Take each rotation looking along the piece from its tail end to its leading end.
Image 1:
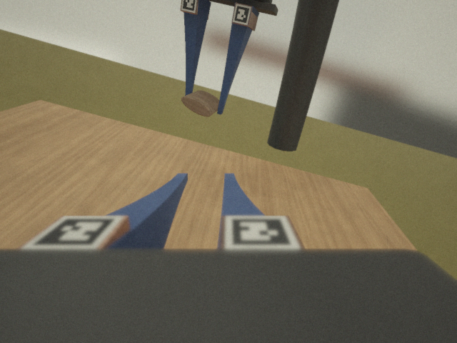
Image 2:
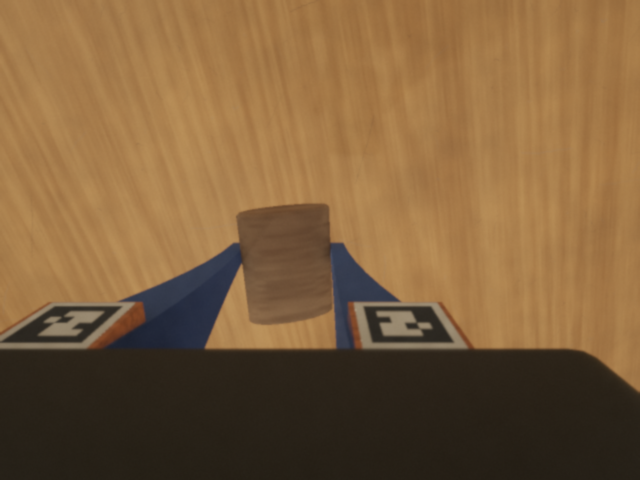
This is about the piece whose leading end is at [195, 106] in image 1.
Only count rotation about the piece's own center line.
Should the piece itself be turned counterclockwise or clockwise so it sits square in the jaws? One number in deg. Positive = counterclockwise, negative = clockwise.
-14

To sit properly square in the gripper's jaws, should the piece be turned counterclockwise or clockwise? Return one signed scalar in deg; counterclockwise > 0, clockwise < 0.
-14
